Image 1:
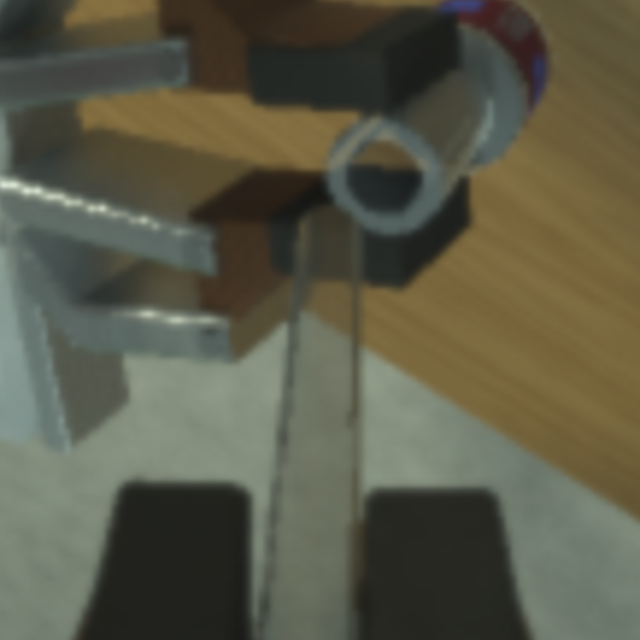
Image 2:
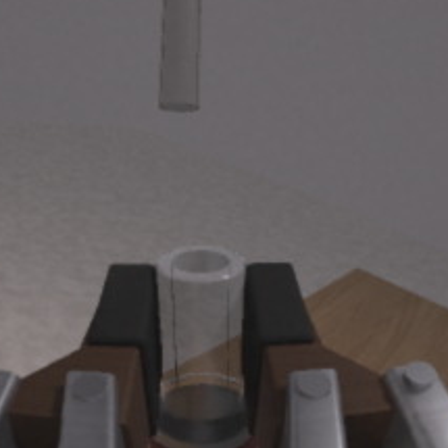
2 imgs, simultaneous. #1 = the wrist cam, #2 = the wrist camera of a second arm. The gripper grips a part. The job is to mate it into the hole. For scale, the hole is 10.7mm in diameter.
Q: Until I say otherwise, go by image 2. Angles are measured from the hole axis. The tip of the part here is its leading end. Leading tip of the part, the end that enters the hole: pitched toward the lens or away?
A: Toward the lens

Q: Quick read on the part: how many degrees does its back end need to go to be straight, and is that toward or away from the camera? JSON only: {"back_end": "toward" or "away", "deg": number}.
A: {"back_end": "toward", "deg": 17.2}

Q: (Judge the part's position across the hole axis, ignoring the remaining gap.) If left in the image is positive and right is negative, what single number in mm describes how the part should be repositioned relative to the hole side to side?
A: -3.3 mm

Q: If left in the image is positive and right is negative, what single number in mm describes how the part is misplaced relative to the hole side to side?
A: +3.3 mm

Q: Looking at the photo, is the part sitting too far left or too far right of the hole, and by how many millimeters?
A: Too far left, 3.3 mm

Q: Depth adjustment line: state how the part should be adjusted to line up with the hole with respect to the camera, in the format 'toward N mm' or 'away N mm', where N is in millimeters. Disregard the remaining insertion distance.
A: toward 2.2 mm

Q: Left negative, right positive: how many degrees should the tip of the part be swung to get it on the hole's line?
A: 2.0°

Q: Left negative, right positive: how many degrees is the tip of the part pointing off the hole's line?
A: -2.0°

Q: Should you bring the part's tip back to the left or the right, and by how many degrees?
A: The right, 2.0°
